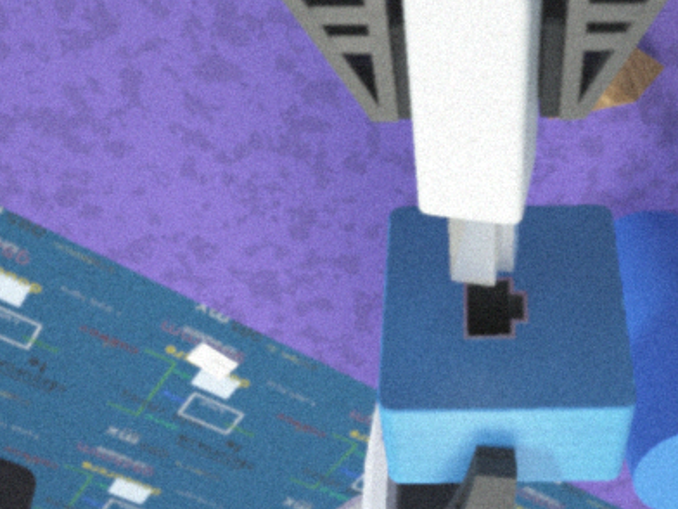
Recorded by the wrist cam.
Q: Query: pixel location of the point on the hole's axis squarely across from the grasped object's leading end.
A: (488, 257)
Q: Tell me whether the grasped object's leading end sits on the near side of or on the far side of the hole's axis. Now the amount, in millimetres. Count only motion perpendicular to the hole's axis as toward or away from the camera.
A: 0 mm
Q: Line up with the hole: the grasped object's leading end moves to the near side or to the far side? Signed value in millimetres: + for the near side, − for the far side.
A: 0
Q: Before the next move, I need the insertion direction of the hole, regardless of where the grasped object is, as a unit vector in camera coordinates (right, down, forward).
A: [-0.01, 0.59, 0.81]
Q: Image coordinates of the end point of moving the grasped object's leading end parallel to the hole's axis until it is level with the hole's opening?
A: (480, 306)
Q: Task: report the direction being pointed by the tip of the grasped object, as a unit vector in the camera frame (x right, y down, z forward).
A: [-0.01, 0.59, 0.81]
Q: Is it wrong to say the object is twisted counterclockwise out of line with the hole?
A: Yes
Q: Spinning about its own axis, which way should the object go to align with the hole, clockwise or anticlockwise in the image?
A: It should go anticlockwise.
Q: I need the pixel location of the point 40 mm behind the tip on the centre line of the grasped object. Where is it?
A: (477, 24)
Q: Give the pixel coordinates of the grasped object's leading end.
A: (479, 256)
